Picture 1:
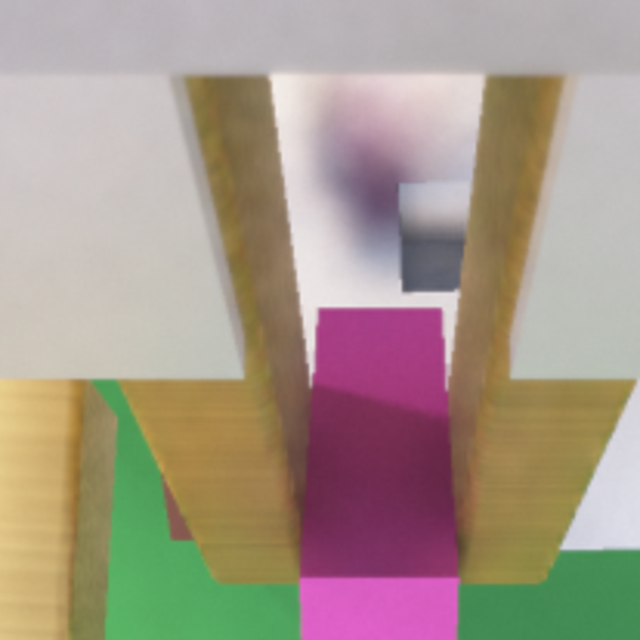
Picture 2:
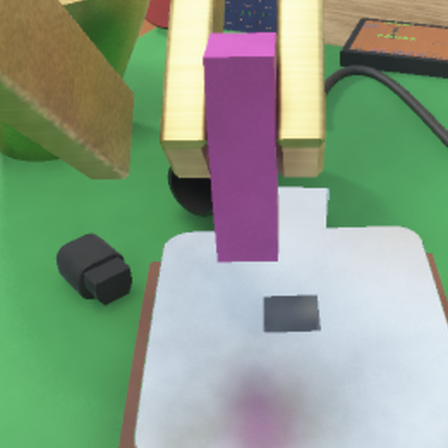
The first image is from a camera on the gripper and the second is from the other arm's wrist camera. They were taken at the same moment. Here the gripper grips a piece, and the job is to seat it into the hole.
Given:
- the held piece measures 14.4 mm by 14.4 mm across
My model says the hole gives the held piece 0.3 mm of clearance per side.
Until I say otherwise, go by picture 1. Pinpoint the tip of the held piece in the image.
(380, 363)
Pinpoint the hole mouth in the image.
(457, 237)
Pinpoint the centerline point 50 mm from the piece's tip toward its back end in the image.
(379, 630)
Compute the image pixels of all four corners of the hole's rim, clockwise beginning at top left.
(397, 183), (516, 179), (515, 289), (401, 293)
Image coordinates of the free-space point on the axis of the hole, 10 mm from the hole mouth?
(460, 273)
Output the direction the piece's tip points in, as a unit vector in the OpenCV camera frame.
[0.00, -0.65, 0.76]
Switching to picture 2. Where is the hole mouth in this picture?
(291, 313)
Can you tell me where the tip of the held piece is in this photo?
(249, 244)
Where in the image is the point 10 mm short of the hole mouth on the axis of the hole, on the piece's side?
(290, 284)
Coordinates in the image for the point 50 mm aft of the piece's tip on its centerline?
(240, 50)
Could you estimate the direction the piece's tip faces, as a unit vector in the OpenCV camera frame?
[-0.02, 0.83, 0.56]
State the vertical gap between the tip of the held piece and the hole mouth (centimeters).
2.6 cm
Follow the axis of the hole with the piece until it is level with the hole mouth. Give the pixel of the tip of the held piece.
(253, 322)
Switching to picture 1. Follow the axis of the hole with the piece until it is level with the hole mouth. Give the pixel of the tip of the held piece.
(380, 264)
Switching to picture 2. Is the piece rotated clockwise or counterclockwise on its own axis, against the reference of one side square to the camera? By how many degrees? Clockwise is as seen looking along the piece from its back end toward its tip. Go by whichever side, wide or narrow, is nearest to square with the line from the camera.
Clockwise, 5°
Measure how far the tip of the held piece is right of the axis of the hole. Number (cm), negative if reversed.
-1.0
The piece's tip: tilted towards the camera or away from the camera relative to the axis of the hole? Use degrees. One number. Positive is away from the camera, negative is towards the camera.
0
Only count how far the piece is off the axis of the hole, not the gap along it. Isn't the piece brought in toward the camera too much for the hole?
Yes
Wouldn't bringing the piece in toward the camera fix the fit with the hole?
No
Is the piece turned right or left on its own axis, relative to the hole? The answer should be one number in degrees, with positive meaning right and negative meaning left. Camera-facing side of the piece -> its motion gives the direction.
-2
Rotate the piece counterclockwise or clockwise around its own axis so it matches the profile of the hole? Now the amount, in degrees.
Counterclockwise, 2°
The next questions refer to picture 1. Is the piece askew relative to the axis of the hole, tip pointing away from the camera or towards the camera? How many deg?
0°
